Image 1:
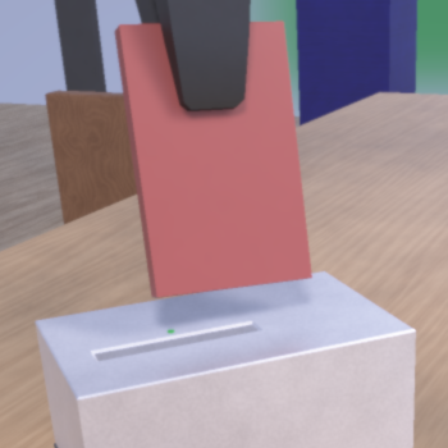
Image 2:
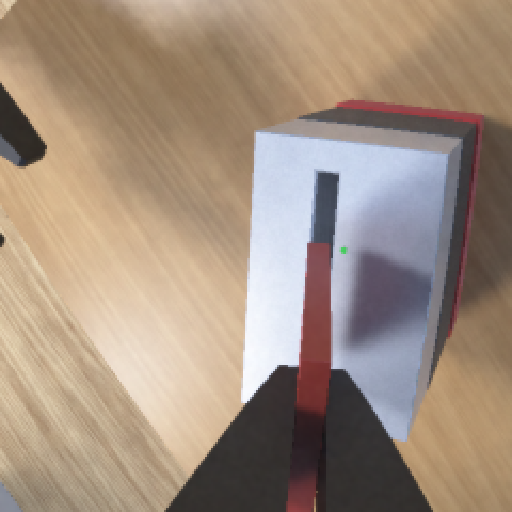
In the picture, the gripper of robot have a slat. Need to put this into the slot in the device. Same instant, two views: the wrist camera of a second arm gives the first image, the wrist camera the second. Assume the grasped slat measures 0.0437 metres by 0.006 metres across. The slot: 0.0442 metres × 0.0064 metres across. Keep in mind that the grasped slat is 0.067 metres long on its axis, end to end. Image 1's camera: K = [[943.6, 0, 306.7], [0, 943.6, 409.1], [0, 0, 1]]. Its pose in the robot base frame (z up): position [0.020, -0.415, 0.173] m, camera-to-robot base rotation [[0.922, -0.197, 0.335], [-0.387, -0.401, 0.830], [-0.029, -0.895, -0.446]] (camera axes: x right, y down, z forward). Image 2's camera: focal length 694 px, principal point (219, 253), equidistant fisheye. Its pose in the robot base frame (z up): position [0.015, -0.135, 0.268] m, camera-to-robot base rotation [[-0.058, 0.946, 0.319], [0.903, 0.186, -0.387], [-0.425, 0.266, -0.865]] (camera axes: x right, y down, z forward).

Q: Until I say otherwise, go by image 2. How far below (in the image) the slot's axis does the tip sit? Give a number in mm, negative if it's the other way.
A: 17
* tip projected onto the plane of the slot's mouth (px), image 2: (324, 302)
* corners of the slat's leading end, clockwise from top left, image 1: (151, 297), (303, 278), (312, 278), (157, 298)
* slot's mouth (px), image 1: (178, 340)
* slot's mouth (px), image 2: (322, 246)
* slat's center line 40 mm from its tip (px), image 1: (214, 134)
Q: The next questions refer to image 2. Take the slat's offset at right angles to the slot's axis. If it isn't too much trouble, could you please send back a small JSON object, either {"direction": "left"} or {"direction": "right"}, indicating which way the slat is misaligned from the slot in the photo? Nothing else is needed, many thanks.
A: {"direction": "right"}
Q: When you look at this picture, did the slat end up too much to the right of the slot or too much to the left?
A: right
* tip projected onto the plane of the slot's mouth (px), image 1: (236, 326)
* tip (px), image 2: (312, 314)
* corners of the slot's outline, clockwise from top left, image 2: (317, 171), (338, 174), (326, 317), (306, 313)
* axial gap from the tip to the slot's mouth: 11 mm
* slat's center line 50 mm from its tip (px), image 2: (308, 408)
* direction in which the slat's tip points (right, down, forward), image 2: [0.14, -0.34, 0.93]
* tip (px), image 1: (233, 287)
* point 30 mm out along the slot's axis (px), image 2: (287, 276)
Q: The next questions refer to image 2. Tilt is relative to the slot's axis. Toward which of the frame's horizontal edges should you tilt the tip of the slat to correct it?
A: Toward the bottom edge
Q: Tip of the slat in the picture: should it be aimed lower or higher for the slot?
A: lower
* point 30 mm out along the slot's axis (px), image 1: (167, 229)
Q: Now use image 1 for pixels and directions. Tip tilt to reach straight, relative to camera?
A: 17° away from the camera.
